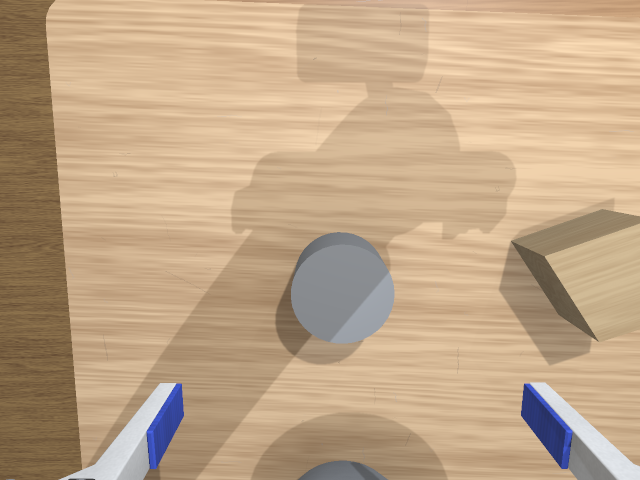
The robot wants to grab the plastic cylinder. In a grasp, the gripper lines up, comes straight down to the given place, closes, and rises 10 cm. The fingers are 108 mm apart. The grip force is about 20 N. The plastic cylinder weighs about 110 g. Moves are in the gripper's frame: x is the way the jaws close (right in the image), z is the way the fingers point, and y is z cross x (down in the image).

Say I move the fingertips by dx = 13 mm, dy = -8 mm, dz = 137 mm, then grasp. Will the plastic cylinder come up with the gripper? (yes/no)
yes

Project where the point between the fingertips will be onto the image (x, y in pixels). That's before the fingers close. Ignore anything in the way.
(357, 264)

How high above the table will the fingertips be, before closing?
24 mm
